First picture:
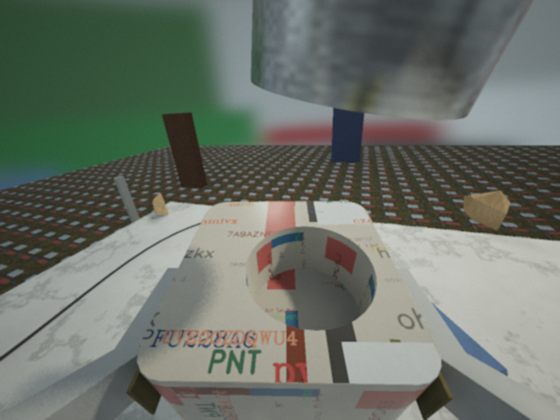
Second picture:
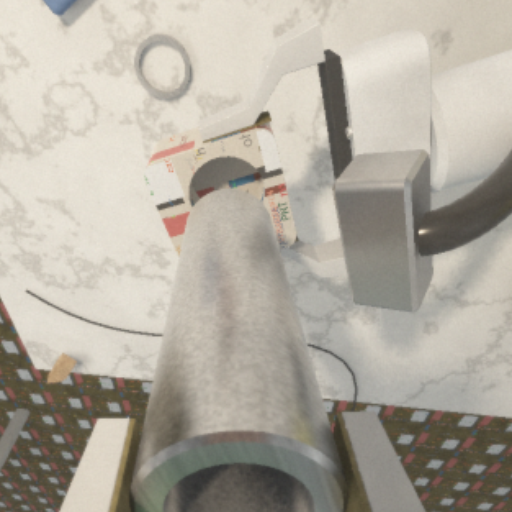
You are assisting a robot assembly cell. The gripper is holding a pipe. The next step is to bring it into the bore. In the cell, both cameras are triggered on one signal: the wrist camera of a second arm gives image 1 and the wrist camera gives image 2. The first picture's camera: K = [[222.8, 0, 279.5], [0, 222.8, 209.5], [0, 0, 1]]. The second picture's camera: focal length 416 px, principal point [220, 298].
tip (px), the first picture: [351, 91]
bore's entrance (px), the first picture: [309, 266]
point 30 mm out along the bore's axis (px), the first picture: [317, 162]
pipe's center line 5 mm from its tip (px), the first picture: [361, 52]
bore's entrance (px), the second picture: [226, 194]
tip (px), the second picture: [229, 231]
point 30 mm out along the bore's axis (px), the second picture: [227, 226]
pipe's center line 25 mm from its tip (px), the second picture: [230, 261]
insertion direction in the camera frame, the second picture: [0.00, -0.62, 0.79]
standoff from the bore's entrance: 42.6 mm
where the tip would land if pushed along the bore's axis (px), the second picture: [227, 184]
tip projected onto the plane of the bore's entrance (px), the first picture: [325, 270]
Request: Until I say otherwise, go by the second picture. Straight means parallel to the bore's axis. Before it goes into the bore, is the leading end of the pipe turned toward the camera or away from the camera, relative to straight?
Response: away
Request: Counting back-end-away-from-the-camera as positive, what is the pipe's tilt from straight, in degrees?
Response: -7 degrees
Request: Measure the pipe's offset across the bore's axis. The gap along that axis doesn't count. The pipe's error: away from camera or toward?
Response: Toward the camera.
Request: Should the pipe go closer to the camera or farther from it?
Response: Farther
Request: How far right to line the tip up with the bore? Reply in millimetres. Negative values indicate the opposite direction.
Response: -0.4
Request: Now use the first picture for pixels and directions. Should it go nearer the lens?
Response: No
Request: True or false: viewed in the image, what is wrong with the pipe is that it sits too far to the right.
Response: True
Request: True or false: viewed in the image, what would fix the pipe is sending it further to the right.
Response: False
